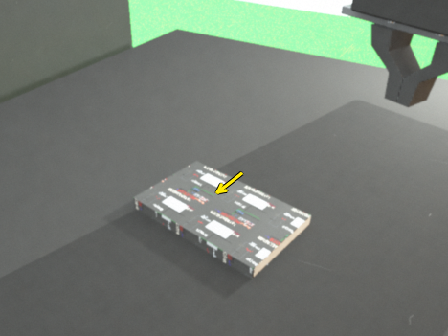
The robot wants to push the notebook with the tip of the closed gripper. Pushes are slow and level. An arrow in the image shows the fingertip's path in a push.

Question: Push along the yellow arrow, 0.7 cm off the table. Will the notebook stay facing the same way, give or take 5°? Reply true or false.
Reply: false
